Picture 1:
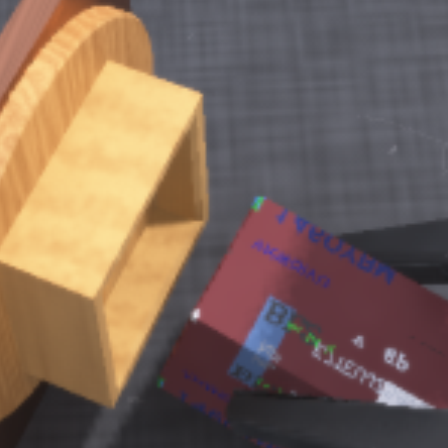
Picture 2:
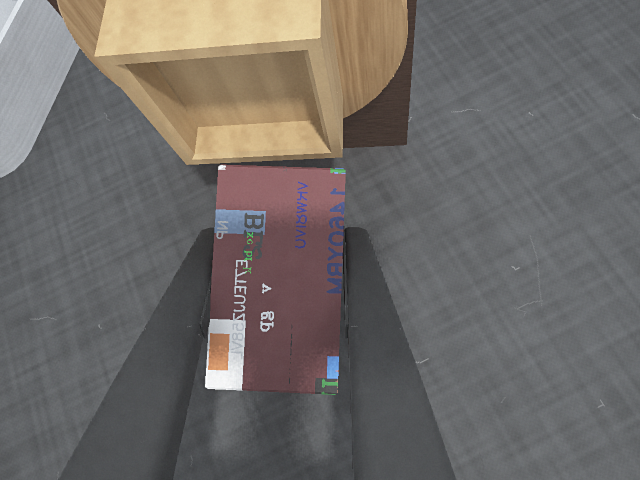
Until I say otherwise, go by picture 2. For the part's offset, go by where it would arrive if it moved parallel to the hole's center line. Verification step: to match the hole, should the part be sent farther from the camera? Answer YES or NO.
NO
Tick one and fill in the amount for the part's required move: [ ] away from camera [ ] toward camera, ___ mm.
Toward camera, 21 mm
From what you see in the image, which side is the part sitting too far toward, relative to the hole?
The right
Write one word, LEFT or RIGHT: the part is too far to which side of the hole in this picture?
RIGHT
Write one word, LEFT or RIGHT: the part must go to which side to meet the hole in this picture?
LEFT
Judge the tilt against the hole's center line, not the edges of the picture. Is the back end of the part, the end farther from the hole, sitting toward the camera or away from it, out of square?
Away from it
